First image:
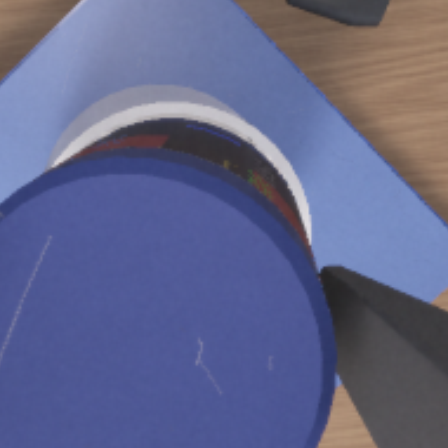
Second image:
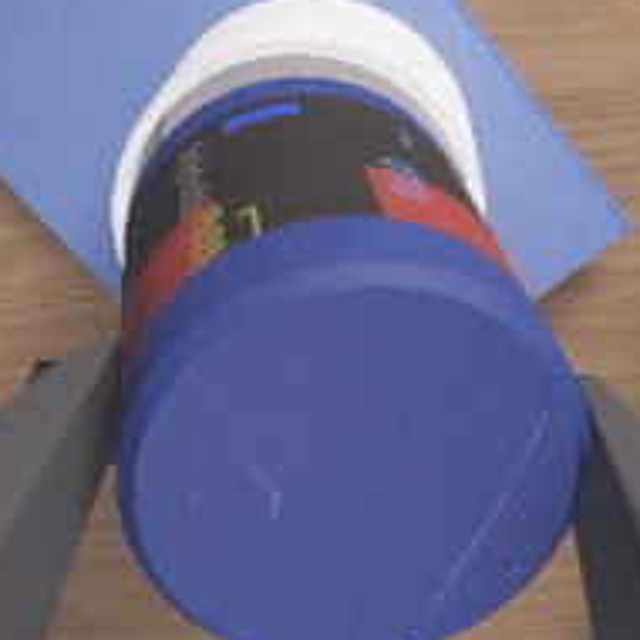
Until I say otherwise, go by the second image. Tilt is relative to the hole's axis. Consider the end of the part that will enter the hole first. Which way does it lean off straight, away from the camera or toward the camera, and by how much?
Toward the camera, 2°
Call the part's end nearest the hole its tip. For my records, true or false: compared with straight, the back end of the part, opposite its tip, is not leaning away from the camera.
False
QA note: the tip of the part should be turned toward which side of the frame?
Right
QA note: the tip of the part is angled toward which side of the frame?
Left
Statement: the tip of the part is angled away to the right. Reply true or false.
false
